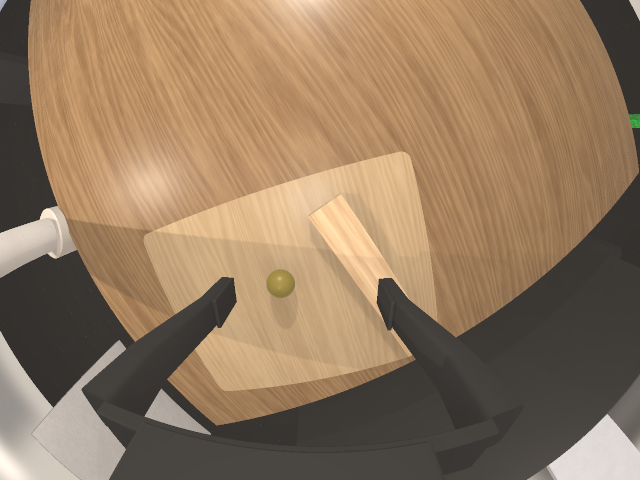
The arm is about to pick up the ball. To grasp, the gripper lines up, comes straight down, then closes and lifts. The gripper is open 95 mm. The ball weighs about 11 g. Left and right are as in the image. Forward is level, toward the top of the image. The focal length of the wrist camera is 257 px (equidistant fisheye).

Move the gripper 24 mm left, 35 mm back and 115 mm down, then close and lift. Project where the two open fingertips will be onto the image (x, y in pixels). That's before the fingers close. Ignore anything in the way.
(249, 273) and (332, 273)

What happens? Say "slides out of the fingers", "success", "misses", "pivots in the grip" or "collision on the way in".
success

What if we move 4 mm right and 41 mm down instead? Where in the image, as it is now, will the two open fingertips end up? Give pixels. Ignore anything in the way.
(254, 268) and (371, 268)

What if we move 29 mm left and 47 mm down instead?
(220, 264) and (330, 266)

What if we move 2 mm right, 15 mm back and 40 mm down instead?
(254, 285) and (368, 285)

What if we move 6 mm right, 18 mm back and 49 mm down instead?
(261, 284) and (370, 284)

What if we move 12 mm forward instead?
(233, 273) and (378, 274)

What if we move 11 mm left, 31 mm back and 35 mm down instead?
(240, 304) and (352, 306)

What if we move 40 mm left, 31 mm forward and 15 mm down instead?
(187, 239) and (316, 239)
